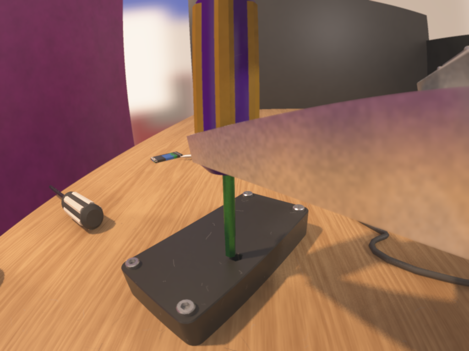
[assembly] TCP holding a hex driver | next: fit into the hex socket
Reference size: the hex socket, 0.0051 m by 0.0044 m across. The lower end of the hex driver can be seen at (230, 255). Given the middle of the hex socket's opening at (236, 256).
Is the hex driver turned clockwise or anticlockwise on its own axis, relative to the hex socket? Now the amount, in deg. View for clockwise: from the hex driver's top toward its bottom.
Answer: Can't tell exactly from this view: somewhere between 19 degrees clockwise and 17 degrees anticlockwise. I'd look again from closer, or from another side.
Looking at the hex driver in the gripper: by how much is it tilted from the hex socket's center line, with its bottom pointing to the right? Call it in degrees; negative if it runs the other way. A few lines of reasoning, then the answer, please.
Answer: Bottom at (230, 255)
50 mm back along its center line: (227, 132)
If it were straight, that would be at (221, 134)
The difference has a component of 6.4 px to the right
At about 2.98 px/mm, that's 6.4 / 2.98 = 2.1 mm
Its top leans asin(2.1 / 50) = 2° that way, so its bottom points to the left
Answer: -2
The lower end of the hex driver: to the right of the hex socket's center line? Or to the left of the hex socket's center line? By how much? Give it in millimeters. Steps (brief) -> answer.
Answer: Bottom at (230, 255), hex socket at (236, 256)
Gap along the axis ≈ 1.6 mm
Pushed straight in, it lands at (230, 257)
Its miss has a component of 5.6 px to the left
Scale that way ≈ 2.38 px/mm
Offset = 5.6 / 2.38 = 2.4 mm
Answer: 2.4 mm left
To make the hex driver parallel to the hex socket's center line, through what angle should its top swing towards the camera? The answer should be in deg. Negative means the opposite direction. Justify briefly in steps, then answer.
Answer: If it were straight, the hex driver would be seen about 50° from end-on
It's seen about 53° from end-on
Its top leans 53 - 50 = 3° further from the camera, so its bottom points nearer to the camera
Answer: 3
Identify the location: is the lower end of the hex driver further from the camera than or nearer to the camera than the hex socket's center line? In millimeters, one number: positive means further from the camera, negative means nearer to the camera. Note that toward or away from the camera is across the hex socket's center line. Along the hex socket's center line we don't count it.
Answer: -0.4
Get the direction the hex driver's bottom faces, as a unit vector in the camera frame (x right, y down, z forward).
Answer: [0.02, 0.95, 0.30]
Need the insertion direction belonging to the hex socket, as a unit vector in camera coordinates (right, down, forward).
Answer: [0.06, 0.93, 0.35]
